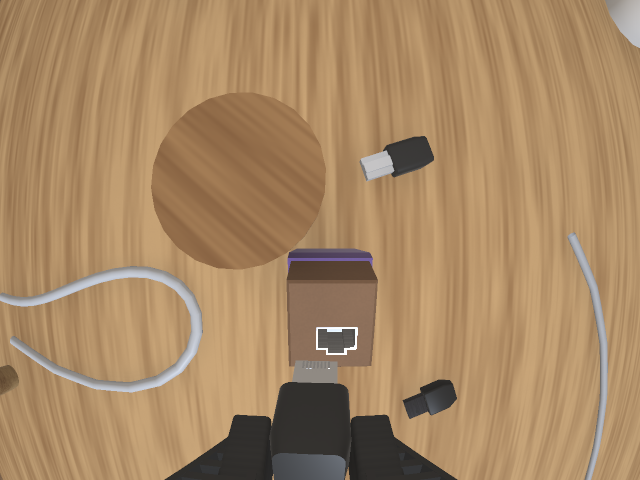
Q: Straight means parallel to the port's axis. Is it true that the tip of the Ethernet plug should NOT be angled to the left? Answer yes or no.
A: no

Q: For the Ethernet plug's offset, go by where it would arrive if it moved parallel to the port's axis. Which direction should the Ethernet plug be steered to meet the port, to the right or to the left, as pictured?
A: It should be steered to the right.

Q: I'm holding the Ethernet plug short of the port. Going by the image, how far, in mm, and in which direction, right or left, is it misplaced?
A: 7 mm, left

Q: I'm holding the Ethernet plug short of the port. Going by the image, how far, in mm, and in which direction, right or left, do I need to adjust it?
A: 7 mm, right
